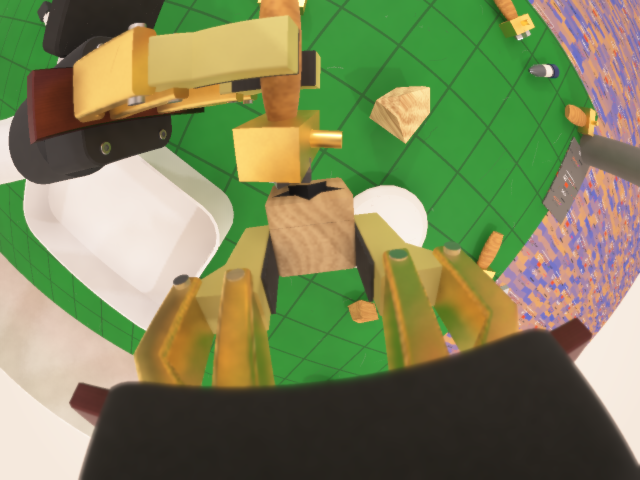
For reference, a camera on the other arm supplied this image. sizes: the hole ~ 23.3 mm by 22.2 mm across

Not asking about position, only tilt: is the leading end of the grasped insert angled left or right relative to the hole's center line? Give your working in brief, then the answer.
Leading end at (285, 178)
50 mm back along its center line: (280, 30)
If it were straight, that would be at (270, 38)
The difference has a component of 11.9 px right
At about 3.2 px/mm, that's 11.9 / 3.2 = 3.7 mm
Its tail end leans asin(3.7 / 50) = 4° that way, so its leading end points left
=> left
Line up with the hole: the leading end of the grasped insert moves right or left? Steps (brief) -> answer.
Leading end at (285, 178), hole at (307, 189)
Gap along the axis ≈ 3.6 mm
Pushed straight in, it lands at (287, 188)
Its miss has a component of 20.3 px left
Scale that way ≈ 2.93 px/mm
Offset = 20.3 / 2.93 = 6.9 mm
=> right
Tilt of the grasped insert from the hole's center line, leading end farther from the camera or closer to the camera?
farther
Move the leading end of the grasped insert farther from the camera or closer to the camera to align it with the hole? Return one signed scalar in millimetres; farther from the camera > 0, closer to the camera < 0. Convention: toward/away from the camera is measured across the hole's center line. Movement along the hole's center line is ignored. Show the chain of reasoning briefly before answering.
Leading end at (285, 178), hole at (307, 189)
Gap along the axis ≈ 3.6 mm
Pushed straight in, it lands at (287, 188)
Its miss has a component of 4.4 px farther from the camera
Scale that way ≈ 0.71 px/mm
Offset = 4.4 / 0.71 = 6.2 mm
=> -6.2
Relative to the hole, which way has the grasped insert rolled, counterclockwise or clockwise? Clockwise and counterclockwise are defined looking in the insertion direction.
clockwise
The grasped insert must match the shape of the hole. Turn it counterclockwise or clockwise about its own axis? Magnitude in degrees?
counterclockwise, 13 degrees
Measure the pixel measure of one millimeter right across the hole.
3.0
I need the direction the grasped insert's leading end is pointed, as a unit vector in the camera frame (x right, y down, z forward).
[-0.02, 0.80, 0.59]
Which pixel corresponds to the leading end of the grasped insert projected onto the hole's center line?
(306, 179)
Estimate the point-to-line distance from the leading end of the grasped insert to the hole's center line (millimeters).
9.3 mm
